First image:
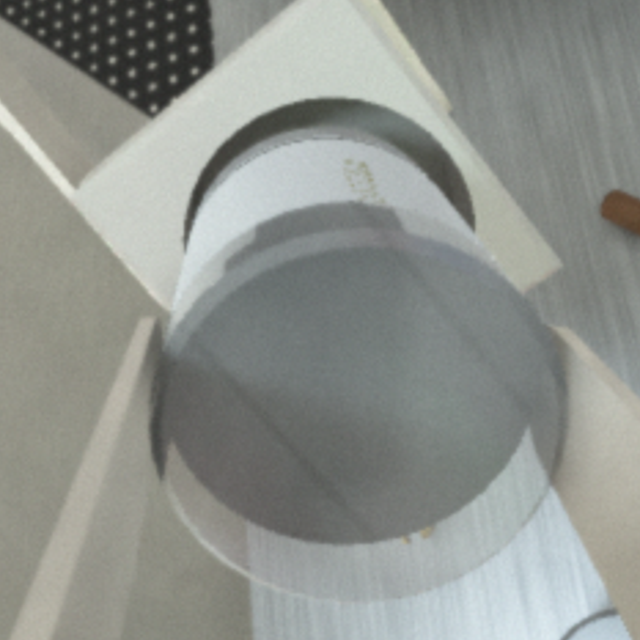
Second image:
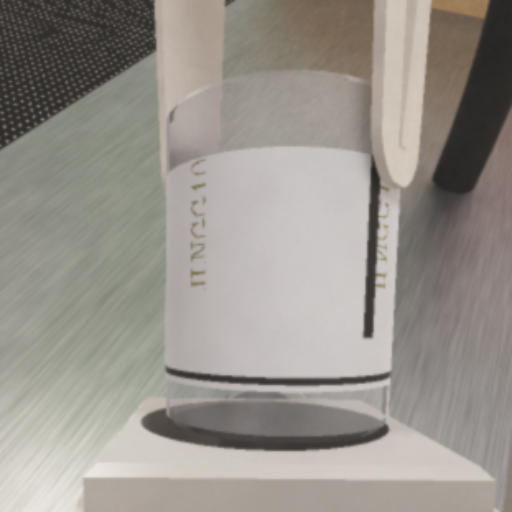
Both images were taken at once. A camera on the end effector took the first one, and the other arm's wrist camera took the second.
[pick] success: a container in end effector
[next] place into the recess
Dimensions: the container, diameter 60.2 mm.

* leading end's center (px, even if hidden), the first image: (320, 254)
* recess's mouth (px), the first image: (328, 242)
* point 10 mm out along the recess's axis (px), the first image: (332, 256)
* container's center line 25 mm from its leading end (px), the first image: (328, 294)
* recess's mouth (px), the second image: (262, 419)
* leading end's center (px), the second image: (273, 418)
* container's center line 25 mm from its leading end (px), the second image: (276, 328)
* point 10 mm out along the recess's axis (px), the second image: (263, 384)
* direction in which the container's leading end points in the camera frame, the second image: [-0.01, 0.99, 0.12]
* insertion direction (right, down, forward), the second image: [-0.01, 0.99, 0.12]
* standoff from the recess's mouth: 0.2 mm
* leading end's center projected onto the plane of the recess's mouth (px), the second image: (273, 419)
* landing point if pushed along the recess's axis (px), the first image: (320, 254)
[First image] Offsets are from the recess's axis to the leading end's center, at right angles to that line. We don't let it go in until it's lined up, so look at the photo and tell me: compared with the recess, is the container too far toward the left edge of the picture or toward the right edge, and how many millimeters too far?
Toward the left edge, 2.6 mm
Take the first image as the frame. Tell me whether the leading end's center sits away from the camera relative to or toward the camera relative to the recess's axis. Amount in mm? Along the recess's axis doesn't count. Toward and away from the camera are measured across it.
2.4 mm away
